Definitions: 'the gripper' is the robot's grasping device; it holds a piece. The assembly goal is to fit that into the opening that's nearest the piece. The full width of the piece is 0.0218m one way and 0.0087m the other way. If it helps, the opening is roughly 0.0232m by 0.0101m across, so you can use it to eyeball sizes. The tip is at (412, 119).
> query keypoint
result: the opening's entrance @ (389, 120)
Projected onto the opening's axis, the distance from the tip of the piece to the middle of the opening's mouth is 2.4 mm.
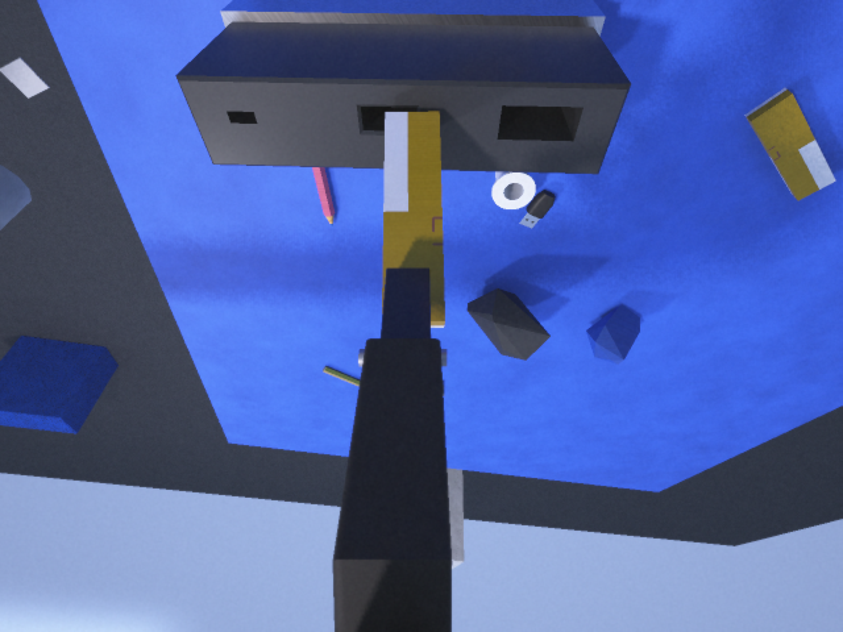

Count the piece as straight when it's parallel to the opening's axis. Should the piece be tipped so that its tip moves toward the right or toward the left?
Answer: Its tip should move toward the right.

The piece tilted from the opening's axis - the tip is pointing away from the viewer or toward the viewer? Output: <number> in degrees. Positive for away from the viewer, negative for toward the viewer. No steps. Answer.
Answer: -23

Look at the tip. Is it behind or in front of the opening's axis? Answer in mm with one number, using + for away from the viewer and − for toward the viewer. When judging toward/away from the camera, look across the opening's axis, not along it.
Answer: -3.8

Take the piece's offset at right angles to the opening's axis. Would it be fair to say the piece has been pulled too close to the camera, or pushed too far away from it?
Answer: pulled

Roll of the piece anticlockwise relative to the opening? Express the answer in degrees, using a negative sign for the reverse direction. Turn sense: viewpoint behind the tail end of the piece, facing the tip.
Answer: 0

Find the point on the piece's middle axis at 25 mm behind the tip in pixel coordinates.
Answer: (412, 172)

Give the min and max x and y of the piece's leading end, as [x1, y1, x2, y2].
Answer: [385, 111, 439, 127]

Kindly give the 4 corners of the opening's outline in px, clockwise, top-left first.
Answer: (360, 107), (416, 108), (416, 133), (362, 131)

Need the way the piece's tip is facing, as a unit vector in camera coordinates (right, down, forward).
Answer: [-0.01, -0.96, 0.28]

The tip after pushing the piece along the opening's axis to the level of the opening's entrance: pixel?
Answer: (412, 116)
